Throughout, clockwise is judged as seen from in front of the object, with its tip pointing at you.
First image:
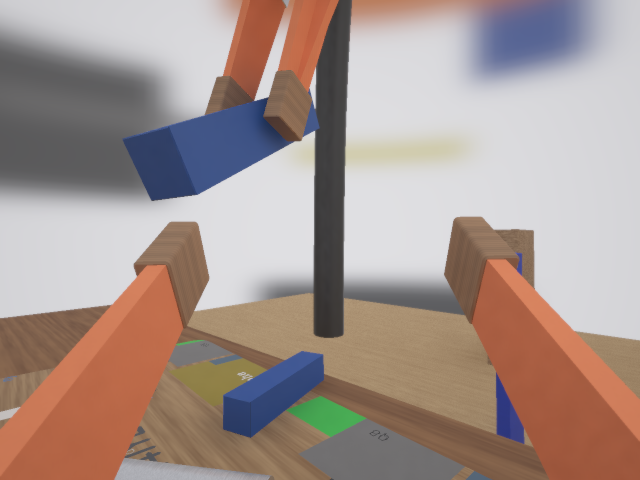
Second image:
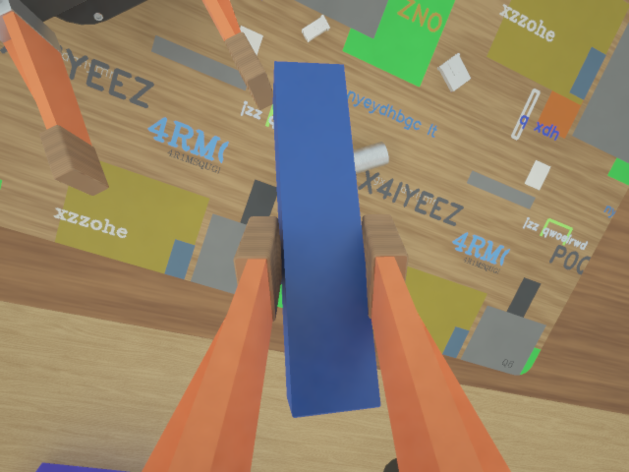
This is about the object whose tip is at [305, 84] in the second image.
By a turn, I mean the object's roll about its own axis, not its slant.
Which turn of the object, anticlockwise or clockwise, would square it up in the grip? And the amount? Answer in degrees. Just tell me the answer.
Clockwise, 9.1°
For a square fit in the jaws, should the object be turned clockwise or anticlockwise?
Clockwise
